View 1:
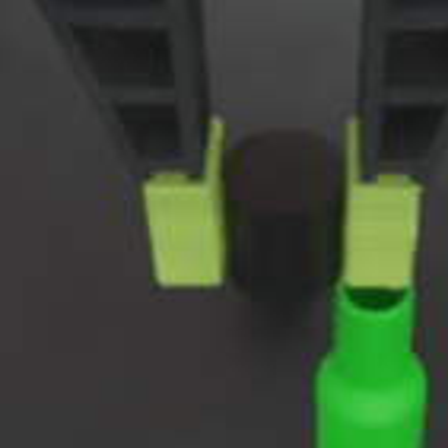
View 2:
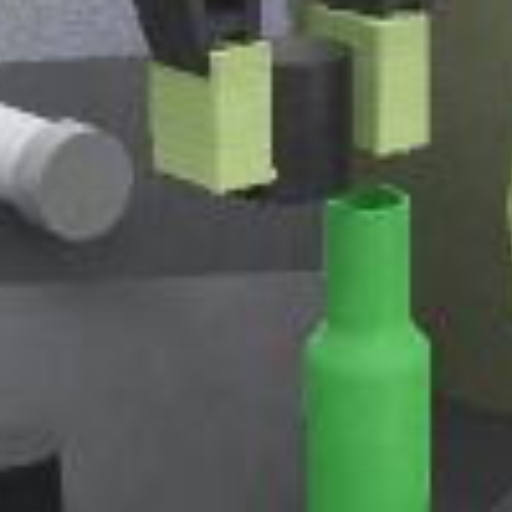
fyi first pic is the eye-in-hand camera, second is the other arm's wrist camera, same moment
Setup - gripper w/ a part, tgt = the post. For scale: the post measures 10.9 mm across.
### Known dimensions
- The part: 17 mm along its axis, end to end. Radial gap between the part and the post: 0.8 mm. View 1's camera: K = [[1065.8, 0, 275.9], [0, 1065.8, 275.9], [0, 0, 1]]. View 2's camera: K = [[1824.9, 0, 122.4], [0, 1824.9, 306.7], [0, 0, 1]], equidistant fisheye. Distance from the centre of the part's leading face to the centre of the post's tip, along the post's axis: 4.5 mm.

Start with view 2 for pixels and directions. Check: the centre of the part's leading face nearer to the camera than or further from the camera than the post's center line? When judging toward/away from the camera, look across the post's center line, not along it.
Nearer
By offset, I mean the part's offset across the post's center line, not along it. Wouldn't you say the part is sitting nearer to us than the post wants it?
Yes
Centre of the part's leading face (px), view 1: x=285, y=264
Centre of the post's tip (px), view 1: x=374, y=288
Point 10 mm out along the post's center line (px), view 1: x=376, y=237
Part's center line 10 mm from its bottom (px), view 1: x=284, y=211
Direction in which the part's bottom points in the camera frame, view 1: [0.02, 0.68, 0.73]
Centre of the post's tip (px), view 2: x=367, y=198
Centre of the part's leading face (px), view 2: x=290, y=184
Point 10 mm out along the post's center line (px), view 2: x=366, y=123
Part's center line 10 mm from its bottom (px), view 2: x=289, y=107
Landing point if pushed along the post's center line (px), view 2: x=290, y=218
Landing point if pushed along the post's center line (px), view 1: x=286, y=286
